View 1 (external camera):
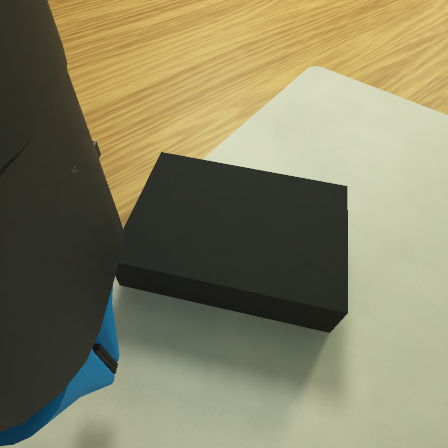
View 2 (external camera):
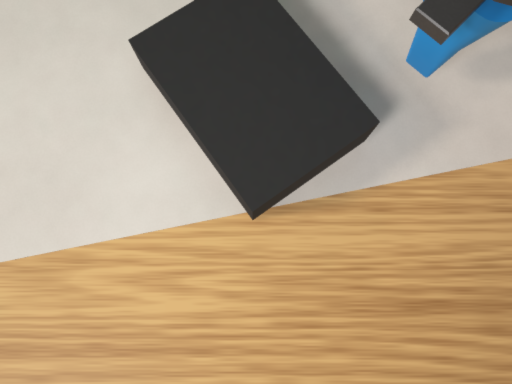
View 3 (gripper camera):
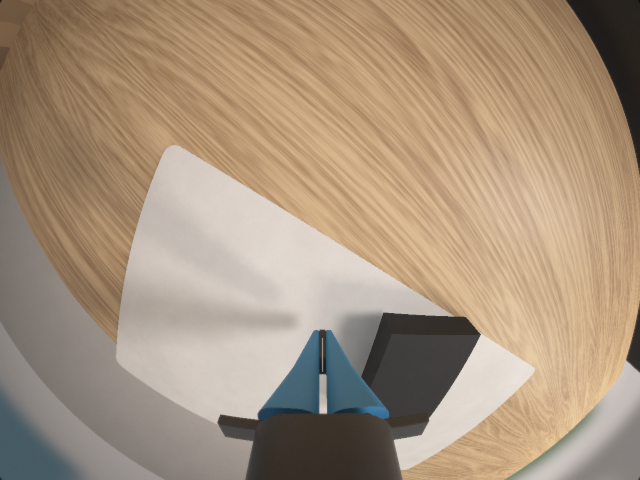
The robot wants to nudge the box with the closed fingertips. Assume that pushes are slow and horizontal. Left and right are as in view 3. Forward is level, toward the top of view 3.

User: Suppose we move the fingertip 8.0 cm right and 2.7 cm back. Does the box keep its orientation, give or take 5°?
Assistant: No.

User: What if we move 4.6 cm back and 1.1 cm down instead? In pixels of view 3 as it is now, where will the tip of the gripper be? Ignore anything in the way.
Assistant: [321, 371]

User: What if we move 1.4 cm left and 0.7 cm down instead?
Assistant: [302, 331]

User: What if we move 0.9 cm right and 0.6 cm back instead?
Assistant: [335, 344]

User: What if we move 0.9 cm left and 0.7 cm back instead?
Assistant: [309, 345]

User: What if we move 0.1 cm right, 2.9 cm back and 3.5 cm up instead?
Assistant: [323, 404]
